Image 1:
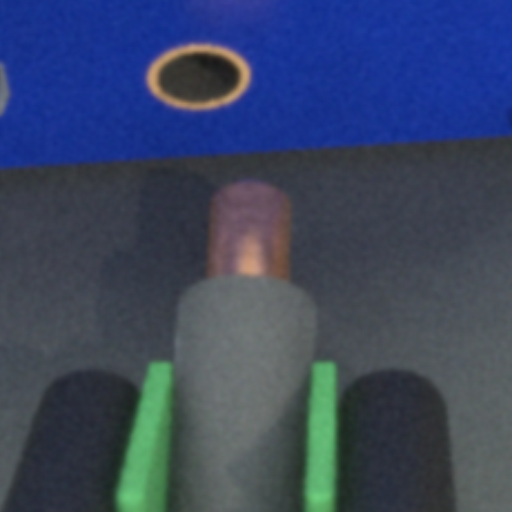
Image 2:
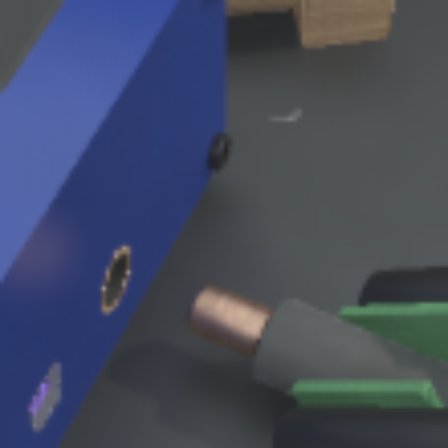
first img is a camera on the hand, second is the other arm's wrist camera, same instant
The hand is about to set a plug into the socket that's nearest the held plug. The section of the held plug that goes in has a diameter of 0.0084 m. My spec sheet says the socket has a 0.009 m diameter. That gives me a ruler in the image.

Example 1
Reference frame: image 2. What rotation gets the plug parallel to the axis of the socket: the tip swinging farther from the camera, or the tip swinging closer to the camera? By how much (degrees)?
closer, 3°
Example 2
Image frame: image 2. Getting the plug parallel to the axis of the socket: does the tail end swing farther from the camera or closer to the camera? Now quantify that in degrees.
farther, 3°
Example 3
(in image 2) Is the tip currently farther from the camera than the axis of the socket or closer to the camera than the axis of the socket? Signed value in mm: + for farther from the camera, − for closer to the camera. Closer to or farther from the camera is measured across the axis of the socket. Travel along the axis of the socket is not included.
+7.9
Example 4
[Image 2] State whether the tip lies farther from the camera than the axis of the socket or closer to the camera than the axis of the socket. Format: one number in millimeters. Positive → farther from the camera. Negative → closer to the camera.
+7.9
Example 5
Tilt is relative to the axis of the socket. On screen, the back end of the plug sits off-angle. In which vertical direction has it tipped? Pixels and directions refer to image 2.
Down
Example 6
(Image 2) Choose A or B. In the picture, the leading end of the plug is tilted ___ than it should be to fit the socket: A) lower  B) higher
B
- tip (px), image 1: x=251, y=195
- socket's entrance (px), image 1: x=199, y=77
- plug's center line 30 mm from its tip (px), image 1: x=241, y=452
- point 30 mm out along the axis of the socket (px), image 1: x=212, y=322
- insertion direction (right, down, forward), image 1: [-0.09, -0.84, 0.53]
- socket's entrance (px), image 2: x=116, y=279
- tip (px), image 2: x=195, y=305
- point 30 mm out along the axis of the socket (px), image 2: x=296, y=340
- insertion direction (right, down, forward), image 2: [-0.92, -0.34, 0.20]
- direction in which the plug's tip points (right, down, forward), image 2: [-0.88, -0.41, 0.24]
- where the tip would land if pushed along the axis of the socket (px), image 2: x=130, y=284
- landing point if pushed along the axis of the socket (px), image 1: x=245, y=111
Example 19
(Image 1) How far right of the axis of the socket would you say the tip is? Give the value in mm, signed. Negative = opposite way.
+4.7
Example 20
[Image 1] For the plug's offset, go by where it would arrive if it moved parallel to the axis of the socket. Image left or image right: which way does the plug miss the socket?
Image right
